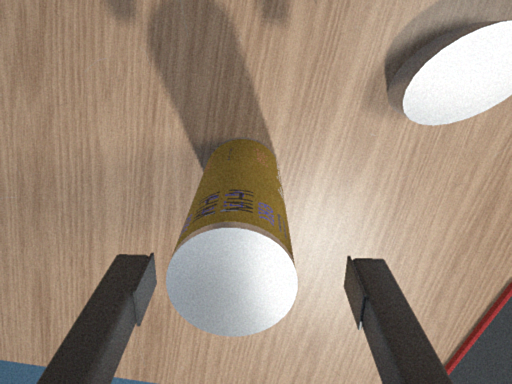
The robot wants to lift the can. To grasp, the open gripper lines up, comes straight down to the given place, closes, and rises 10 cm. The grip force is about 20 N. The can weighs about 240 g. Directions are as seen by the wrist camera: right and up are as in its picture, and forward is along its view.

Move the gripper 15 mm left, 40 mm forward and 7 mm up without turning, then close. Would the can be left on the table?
No.
